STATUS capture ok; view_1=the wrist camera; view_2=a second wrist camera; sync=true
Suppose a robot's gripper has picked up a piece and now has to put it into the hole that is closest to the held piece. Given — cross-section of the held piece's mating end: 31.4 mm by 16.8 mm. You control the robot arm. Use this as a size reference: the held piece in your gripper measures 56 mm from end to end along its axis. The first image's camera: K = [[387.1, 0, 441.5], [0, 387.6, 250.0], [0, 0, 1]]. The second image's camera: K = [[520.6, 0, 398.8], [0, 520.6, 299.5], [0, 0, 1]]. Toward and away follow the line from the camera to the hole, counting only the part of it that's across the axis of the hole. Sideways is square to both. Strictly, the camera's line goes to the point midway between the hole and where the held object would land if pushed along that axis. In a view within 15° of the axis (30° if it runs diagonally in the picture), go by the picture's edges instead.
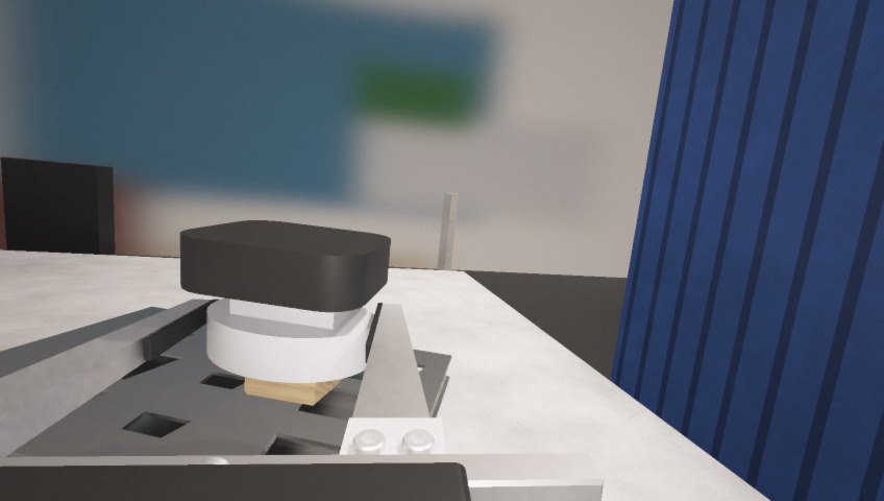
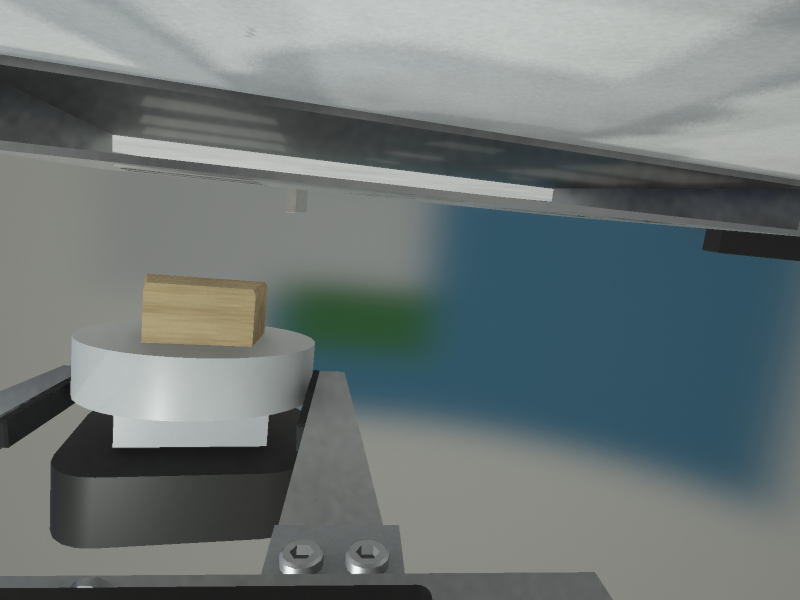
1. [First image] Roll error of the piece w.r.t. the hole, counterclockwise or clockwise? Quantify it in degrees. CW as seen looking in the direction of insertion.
4° counterclockwise

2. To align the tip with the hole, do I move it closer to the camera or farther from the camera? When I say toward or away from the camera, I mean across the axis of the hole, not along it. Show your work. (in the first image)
The first image: tip at (291, 387), hole at (301, 456)
The second image: tip at (204, 281), hole at (184, 172)
Let g be the gap along the axis, d the offset away from the first image's camera, and s the offset to the right in the first image
s ≈ -4.8 mm
In the first image it looks 22.8 mm out along the axis: 0.81 g + 0.59 d + 0.01 s = 22.8
In the second image it looks 26.5 mm out along the axis: 1.0 g + 0.02 d + 0.01 s = 26.5
Solving: g = 26.5 mm, d = 2.3 mm
Answer: Closer

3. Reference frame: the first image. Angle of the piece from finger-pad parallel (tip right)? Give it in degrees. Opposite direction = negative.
-3

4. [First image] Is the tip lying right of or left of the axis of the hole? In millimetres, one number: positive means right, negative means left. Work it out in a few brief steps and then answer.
Tip at (291, 387), hole at (301, 456)
Gap along the axis ≈ 26.5 mm
Pushed straight in, it lands at (288, 454)
Its miss has a component of 13.7 px left
Scale that way ≈ 2.89 px/mm
Offset = 13.7 / 2.89 = 4.7 mm
Answer: -4.7

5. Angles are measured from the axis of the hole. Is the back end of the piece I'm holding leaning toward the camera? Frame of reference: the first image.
Yes.

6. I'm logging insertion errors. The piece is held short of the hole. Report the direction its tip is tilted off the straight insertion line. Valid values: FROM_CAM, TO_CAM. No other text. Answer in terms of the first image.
FROM_CAM
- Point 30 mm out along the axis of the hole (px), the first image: (305, 381)
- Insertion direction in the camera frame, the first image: [-0.09, 0.99, 0.14]
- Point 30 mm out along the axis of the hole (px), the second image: (181, 294)
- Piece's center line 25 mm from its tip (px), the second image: (199, 376)
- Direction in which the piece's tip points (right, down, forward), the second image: [0.11, -0.98, -0.14]
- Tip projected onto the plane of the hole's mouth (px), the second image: (208, 175)
